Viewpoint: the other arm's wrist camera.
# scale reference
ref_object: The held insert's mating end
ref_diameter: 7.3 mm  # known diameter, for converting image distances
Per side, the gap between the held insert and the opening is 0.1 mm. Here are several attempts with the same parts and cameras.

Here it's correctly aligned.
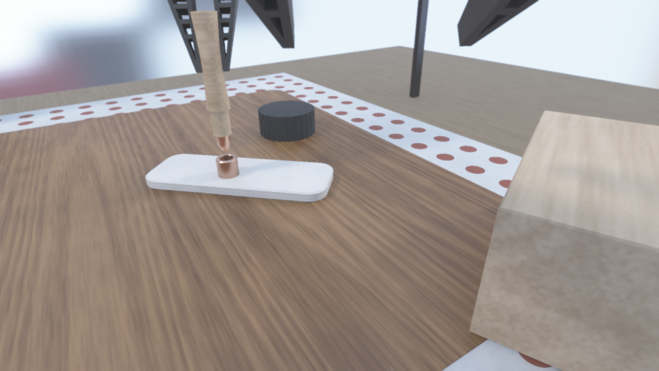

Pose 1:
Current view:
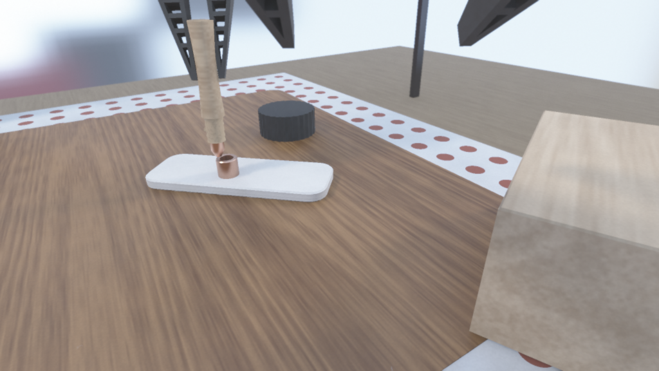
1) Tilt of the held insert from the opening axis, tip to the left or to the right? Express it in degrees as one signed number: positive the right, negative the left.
-1
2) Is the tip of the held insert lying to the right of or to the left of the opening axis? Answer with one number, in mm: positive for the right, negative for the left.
-3.8
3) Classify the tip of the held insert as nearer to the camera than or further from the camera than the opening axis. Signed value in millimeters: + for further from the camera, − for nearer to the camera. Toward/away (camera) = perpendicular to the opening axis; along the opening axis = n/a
1.2
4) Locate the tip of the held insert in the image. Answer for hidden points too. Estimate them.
[218, 155]
